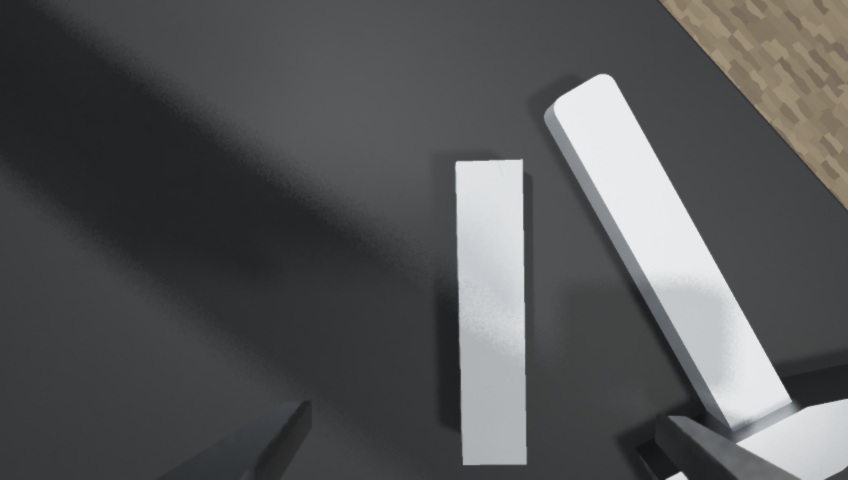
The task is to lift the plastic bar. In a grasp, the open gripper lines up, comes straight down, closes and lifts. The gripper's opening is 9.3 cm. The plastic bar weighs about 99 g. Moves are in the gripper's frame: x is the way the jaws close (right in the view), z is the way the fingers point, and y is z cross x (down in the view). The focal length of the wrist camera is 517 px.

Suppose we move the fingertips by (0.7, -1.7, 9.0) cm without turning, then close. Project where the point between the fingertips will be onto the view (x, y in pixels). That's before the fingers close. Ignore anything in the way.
(485, 299)

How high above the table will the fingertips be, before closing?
2.2 cm

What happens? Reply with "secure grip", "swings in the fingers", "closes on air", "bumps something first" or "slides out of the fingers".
secure grip

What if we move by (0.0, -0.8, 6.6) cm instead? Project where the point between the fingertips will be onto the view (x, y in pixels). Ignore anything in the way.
(472, 330)
